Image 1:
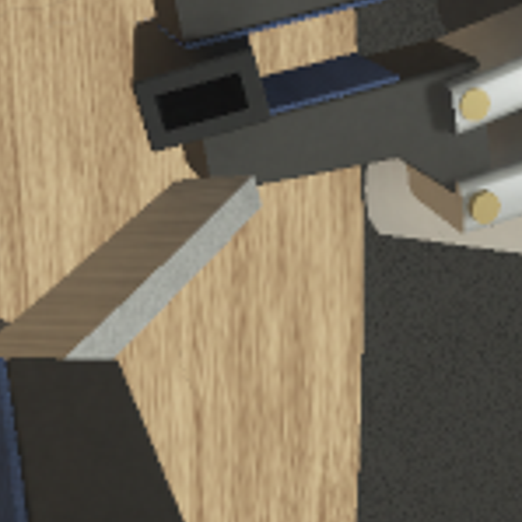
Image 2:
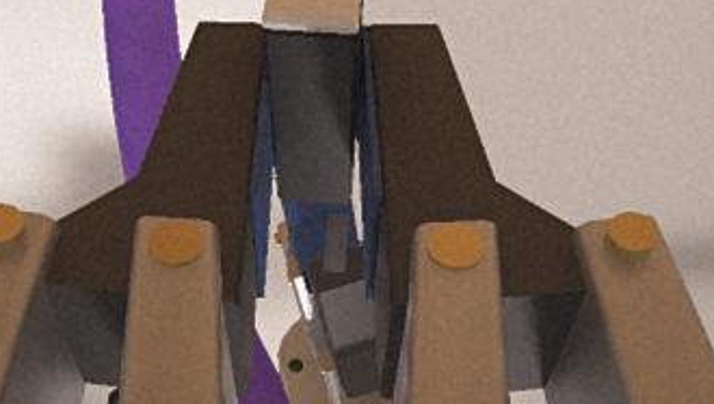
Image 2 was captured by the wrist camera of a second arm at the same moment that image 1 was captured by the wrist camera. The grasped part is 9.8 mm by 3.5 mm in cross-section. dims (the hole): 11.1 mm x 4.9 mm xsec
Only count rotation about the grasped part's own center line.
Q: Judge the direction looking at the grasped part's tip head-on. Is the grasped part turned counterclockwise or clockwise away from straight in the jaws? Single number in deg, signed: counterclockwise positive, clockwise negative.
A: -27

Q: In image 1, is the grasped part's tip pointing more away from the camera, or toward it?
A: away
